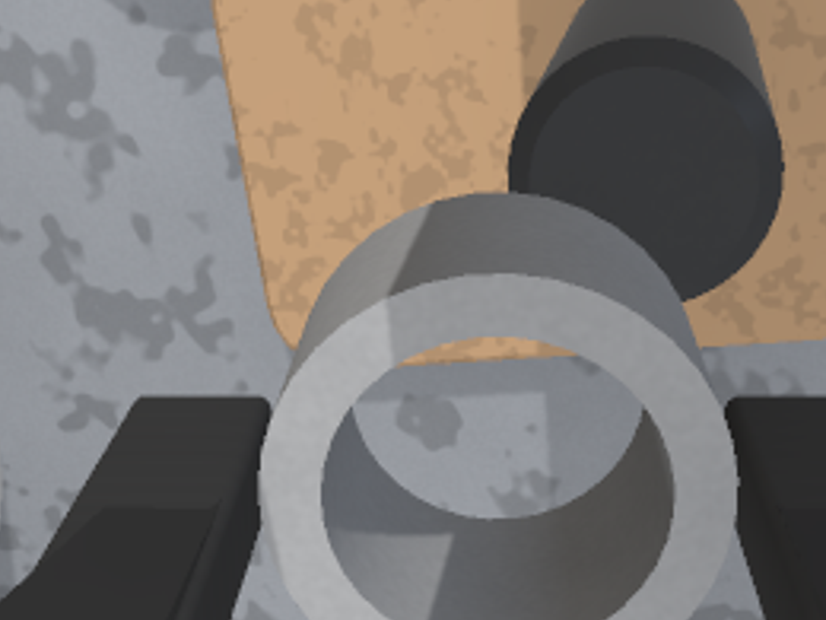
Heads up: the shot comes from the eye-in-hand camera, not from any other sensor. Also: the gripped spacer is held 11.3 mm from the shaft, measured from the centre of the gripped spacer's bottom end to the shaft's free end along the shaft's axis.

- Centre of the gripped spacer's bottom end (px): (497, 387)
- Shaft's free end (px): (642, 183)
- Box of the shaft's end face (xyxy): [529, 66, 758, 292]
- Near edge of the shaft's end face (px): (672, 69)
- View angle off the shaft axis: 14°
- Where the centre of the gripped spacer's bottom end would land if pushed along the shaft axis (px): (514, 337)
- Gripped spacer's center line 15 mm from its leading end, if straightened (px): (470, 471)
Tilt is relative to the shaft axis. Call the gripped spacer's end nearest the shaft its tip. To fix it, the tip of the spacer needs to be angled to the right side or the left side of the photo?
It needs to be angled to the right side.
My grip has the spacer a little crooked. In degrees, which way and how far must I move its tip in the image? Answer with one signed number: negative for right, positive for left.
-7°
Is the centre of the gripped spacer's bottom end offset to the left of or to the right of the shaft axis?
Left
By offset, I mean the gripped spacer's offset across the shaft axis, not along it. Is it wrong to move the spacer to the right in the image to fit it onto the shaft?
No
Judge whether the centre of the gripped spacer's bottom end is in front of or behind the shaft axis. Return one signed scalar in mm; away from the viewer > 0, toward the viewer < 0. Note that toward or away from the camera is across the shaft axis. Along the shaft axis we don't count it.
15.3
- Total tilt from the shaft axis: 7°
